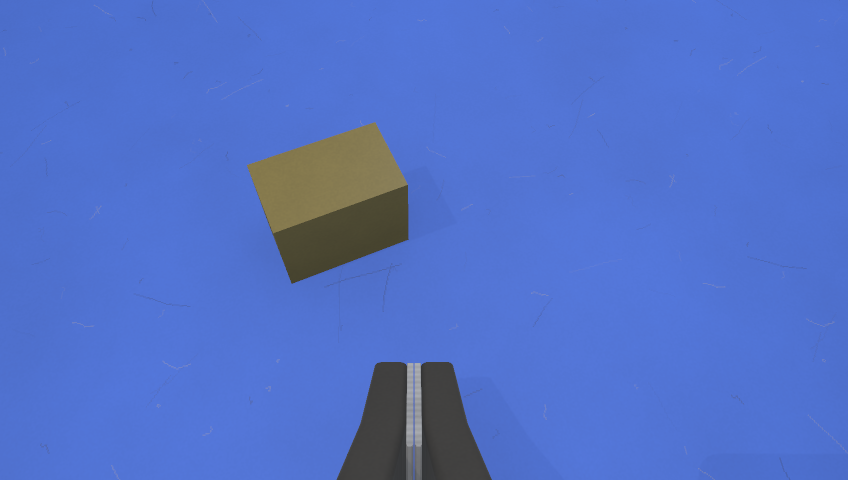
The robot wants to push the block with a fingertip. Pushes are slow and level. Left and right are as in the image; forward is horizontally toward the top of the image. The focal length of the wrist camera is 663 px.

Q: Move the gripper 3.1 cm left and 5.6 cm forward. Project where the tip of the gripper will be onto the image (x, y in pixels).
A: (310, 211)

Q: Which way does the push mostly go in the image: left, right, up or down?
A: up

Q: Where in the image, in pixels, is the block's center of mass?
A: (332, 204)

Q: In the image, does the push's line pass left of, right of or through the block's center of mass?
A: Left of it

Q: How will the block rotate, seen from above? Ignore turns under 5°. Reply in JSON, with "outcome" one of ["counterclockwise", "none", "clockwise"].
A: {"outcome": "clockwise"}
